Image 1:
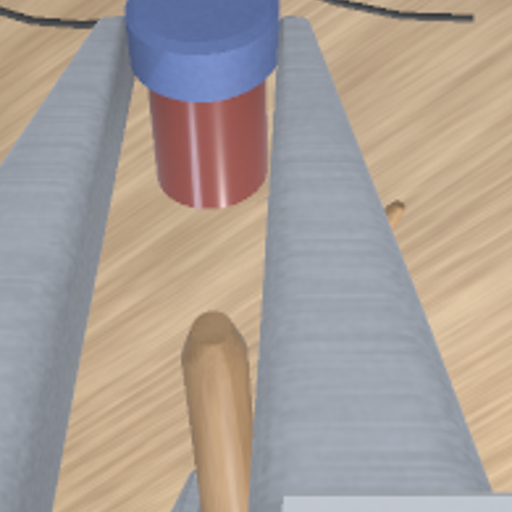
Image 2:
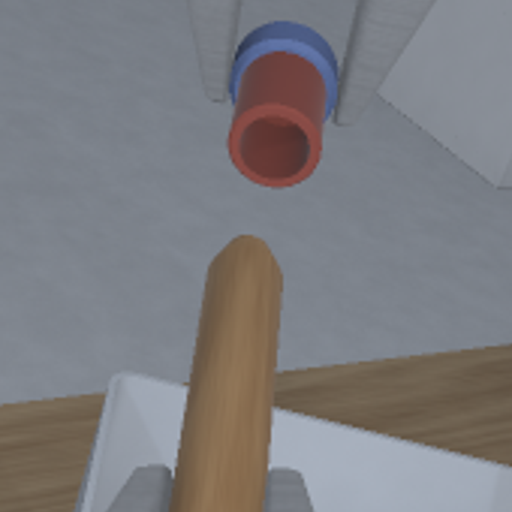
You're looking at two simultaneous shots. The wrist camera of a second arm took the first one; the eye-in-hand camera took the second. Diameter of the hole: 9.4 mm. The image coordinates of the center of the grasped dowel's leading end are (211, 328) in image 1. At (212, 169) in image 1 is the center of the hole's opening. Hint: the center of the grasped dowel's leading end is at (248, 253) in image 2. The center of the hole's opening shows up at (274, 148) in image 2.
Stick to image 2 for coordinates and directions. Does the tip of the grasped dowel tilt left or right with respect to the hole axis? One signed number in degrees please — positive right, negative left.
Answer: -1

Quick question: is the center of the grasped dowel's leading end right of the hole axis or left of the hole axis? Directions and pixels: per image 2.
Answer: Left

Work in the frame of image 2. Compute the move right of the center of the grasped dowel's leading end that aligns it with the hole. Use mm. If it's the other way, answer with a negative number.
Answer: +1.2
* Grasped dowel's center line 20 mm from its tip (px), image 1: (221, 421)
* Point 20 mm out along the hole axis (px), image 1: (220, 286)
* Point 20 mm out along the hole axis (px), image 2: (262, 229)
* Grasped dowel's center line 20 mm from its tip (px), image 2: (235, 360)
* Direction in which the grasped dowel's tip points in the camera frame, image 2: [-0.02, -0.64, 0.77]
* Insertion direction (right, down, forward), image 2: [0.00, -0.63, 0.77]
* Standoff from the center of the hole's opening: 27.1 mm
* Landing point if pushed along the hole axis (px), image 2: (266, 140)
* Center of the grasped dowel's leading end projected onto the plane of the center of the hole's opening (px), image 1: (200, 175)

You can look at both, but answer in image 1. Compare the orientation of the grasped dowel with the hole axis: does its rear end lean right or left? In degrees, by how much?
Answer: 1° right
